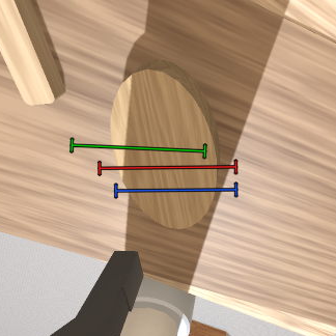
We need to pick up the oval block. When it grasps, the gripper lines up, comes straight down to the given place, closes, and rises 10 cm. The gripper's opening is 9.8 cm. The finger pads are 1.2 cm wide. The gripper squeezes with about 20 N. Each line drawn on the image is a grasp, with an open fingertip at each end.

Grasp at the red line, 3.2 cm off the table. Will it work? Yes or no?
No
